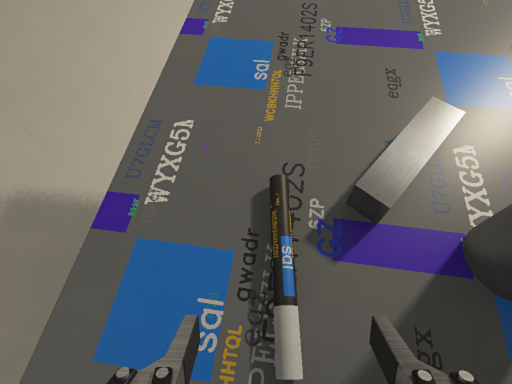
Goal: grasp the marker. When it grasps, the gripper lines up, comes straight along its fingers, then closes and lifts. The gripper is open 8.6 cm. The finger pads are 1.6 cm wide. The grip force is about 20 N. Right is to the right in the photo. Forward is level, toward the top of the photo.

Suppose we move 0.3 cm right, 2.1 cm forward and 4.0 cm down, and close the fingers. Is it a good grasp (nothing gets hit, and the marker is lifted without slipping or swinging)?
Yes.

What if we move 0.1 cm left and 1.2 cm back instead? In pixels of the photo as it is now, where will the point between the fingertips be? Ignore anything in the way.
[283, 356]
